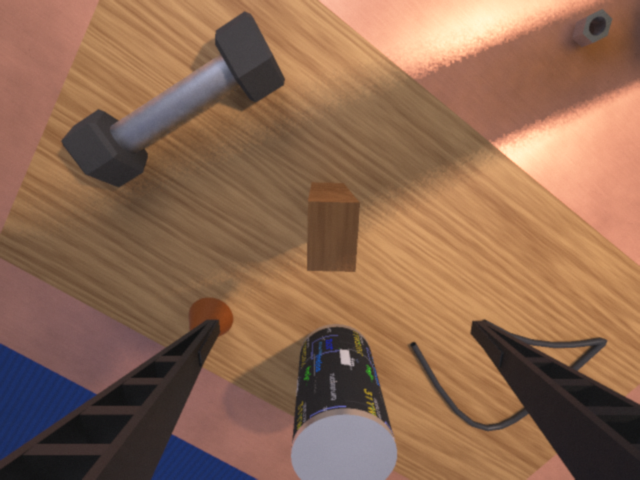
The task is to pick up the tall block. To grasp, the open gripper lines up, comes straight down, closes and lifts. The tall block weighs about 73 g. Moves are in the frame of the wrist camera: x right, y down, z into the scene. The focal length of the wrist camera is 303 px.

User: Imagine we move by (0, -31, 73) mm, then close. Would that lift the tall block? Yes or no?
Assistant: Yes

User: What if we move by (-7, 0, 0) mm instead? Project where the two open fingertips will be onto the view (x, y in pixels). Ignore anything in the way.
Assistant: (198, 325) and (450, 327)

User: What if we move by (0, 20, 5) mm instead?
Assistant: (224, 379) and (463, 379)

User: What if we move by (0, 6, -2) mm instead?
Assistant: (217, 346) and (474, 347)
